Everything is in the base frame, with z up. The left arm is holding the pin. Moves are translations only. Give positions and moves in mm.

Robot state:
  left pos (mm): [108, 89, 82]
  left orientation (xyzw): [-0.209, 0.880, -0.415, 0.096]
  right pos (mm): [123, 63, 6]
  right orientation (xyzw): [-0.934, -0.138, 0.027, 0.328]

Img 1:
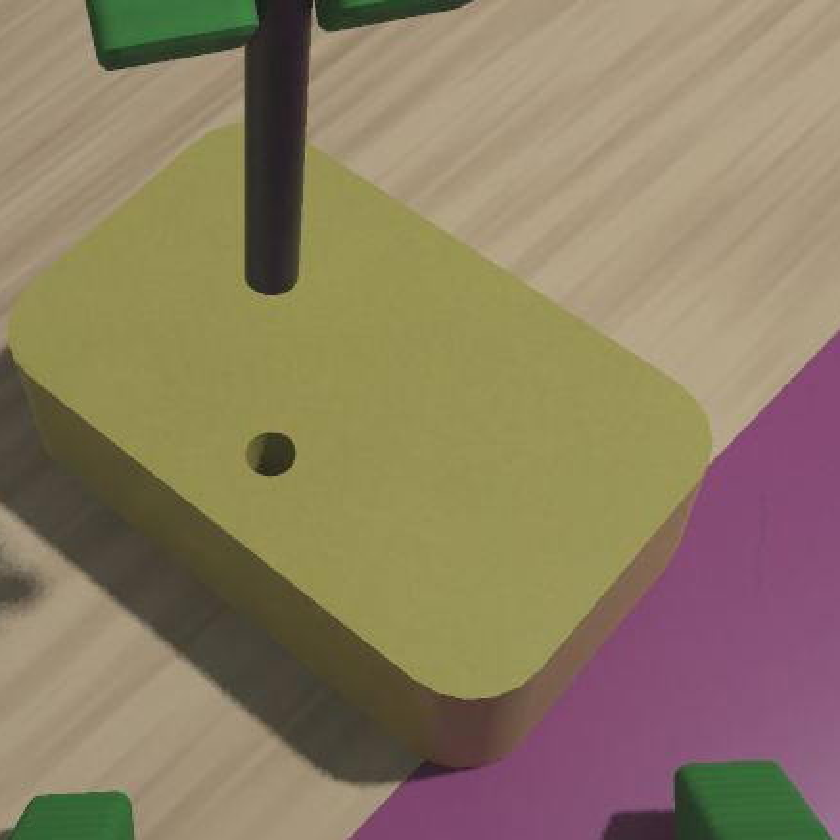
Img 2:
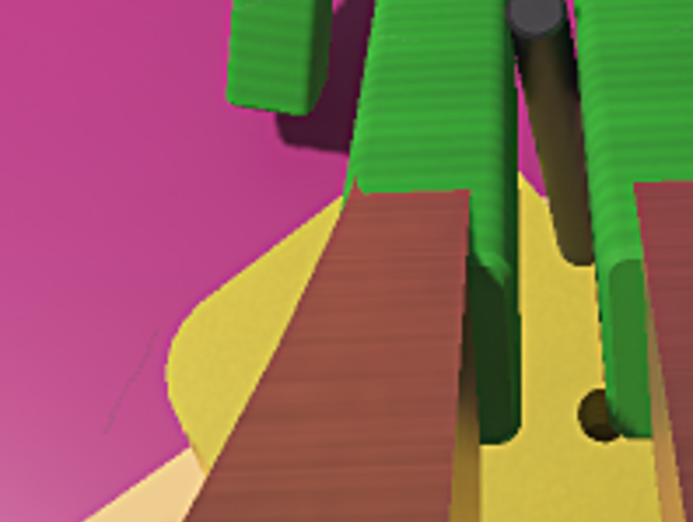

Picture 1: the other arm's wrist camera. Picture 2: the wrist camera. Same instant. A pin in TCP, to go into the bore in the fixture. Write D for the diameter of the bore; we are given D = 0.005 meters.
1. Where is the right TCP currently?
[123, 63, 6]

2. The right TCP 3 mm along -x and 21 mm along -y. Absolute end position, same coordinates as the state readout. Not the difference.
[120, 42, 6]
